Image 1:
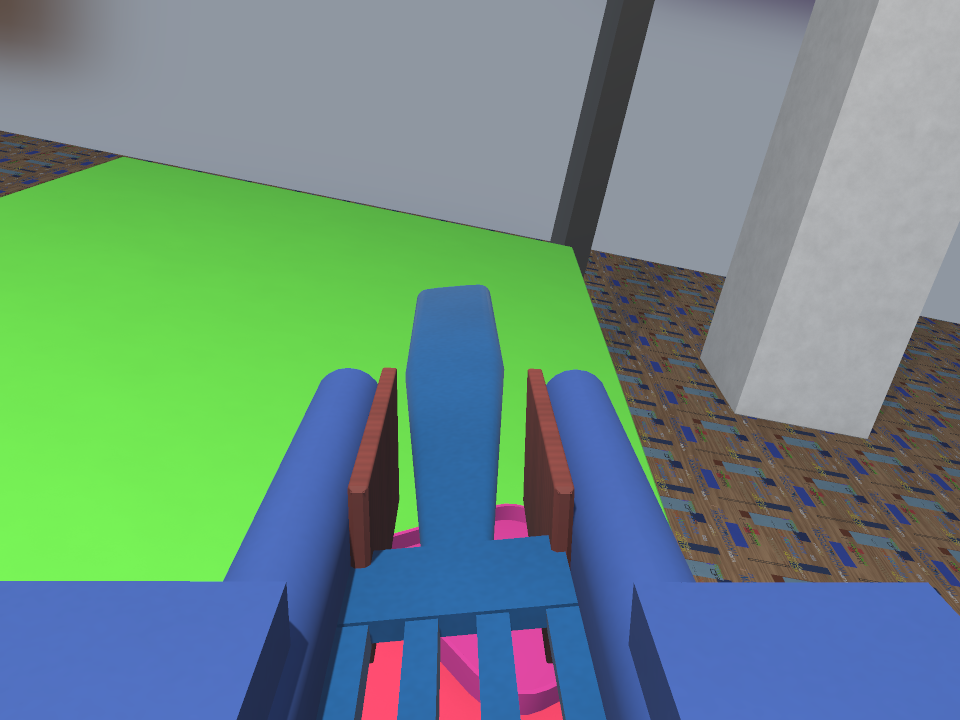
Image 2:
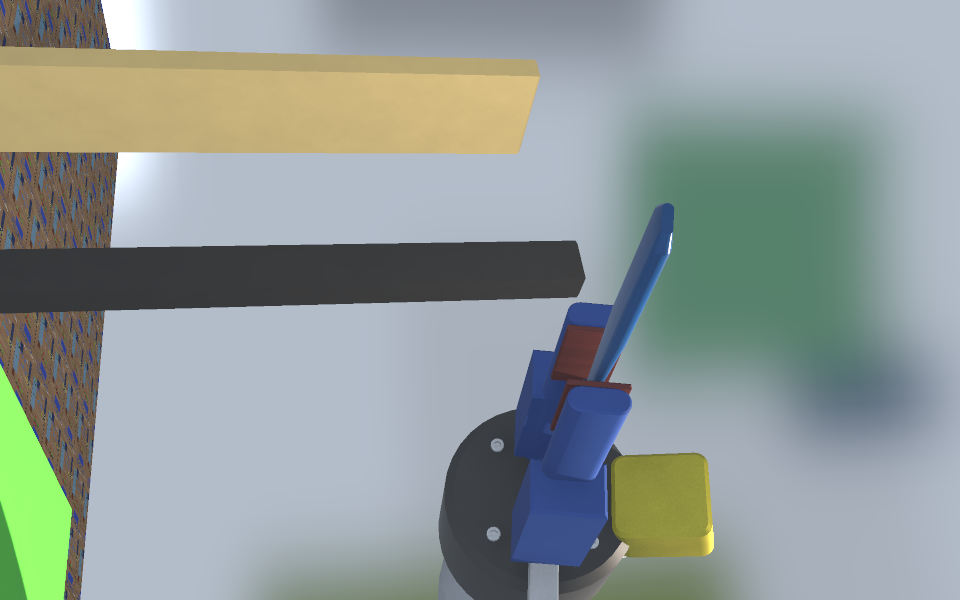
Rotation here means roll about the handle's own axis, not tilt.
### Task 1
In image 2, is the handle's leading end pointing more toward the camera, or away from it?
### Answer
Toward

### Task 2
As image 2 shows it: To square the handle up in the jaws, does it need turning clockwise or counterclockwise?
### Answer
Counterclockwise
